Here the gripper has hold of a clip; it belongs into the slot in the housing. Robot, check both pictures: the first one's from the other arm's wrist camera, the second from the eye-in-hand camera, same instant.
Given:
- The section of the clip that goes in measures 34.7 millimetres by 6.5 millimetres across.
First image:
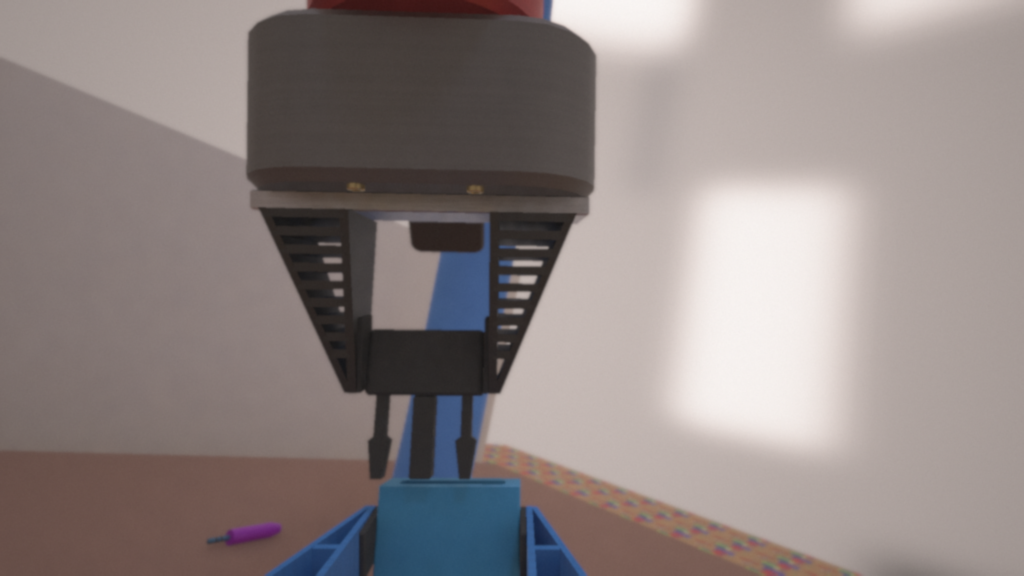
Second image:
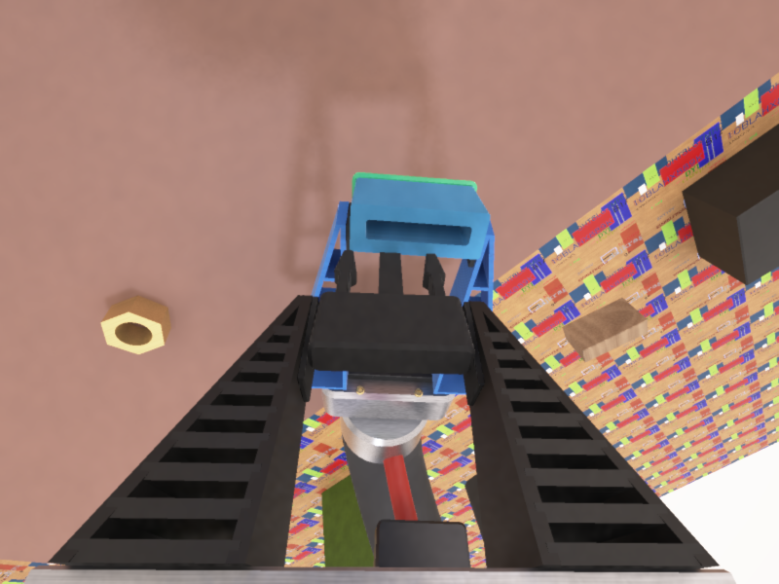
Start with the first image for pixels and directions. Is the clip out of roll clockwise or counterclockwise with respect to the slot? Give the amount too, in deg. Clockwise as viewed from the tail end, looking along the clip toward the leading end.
2 degrees counterclockwise
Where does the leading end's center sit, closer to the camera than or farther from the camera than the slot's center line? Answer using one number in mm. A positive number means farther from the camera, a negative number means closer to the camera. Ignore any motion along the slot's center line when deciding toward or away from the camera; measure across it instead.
-8
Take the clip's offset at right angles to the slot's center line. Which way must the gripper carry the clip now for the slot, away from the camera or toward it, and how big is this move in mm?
Away from the camera, 8 mm.
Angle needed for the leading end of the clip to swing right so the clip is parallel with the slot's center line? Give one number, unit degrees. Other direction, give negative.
0
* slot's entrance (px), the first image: [453, 482]
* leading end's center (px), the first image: [421, 478]
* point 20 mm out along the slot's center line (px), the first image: [455, 420]
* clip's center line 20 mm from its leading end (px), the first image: [424, 413]
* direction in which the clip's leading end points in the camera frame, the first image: [-0.01, 0.97, -0.24]
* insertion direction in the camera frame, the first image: [-0.01, 0.97, -0.24]
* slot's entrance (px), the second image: [418, 233]
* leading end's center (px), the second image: [389, 260]
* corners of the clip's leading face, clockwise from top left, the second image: [343, 249], [436, 253], [434, 270], [343, 266]
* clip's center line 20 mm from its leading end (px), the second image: [390, 294]
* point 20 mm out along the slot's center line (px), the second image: [423, 263]
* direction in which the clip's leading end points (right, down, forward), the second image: [-0.01, -0.56, 0.83]
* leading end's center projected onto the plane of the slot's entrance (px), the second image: [389, 256]
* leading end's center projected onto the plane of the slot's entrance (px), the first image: [420, 487]
